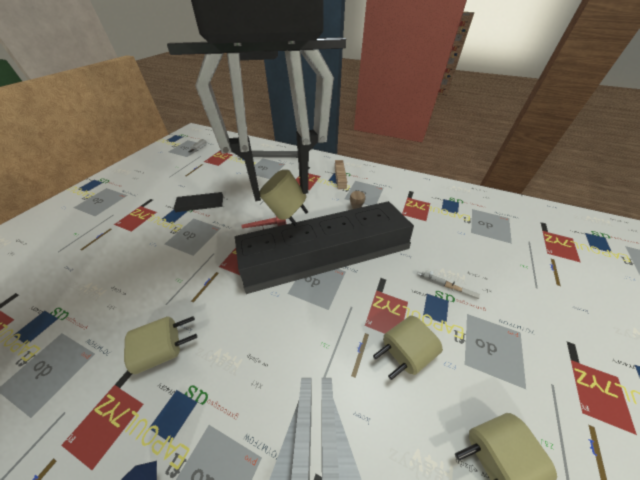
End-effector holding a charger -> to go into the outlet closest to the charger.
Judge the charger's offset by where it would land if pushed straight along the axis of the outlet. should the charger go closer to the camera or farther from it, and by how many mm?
closer to the camera, 3.8 mm
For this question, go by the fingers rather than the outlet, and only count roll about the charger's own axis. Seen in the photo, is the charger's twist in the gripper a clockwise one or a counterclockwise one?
It's a counterclockwise twist.
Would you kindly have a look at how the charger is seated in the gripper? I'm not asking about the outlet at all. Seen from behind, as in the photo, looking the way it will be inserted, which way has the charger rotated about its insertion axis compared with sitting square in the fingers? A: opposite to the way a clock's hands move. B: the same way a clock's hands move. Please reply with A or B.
A
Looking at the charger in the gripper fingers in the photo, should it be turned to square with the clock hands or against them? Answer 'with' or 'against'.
with
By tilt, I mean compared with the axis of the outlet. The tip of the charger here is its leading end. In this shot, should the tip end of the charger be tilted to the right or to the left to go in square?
It should be tilted to the left.
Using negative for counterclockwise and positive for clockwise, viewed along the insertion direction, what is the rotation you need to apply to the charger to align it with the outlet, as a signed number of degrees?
+27°
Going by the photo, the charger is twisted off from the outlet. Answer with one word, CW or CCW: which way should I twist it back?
CW
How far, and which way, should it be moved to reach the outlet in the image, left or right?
5.1 mm left
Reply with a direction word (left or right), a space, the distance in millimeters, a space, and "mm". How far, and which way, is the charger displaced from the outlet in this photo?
right 5.1 mm
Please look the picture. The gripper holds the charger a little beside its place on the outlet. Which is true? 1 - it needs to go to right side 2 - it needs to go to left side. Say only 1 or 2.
2
